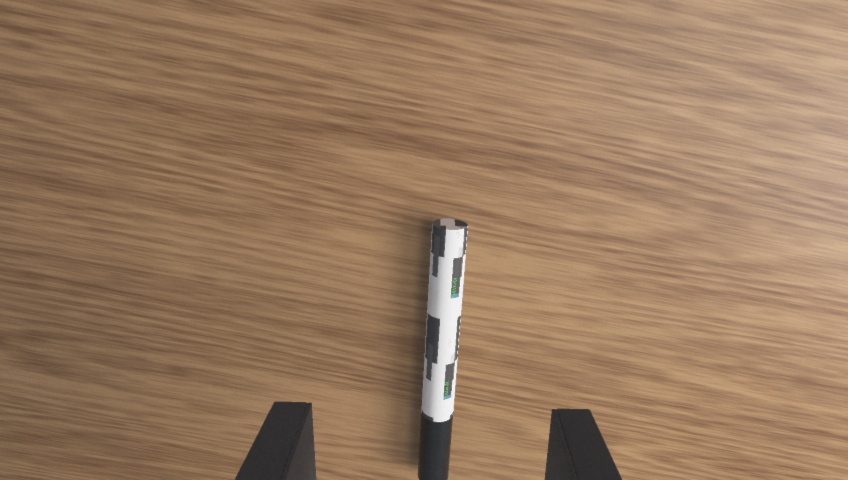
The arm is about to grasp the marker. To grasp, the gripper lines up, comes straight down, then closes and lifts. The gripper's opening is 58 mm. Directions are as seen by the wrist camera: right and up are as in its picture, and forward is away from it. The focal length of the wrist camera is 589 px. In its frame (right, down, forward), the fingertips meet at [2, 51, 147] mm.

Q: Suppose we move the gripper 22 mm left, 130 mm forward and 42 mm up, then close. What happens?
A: A finger hits the marker on the way in.

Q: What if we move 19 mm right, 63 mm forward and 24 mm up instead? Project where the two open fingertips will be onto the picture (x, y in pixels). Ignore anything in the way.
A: [399, 313] and [562, 317]

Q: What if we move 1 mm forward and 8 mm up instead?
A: [315, 409] and [546, 415]

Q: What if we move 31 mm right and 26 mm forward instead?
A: [434, 412] and [633, 417]

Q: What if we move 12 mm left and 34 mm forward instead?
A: [297, 404] and [485, 409]

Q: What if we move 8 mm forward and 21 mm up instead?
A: [319, 354] and [541, 359]

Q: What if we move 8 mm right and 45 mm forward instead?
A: [365, 395] and [544, 400]

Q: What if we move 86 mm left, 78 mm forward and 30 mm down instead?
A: [127, 450] and [278, 454]
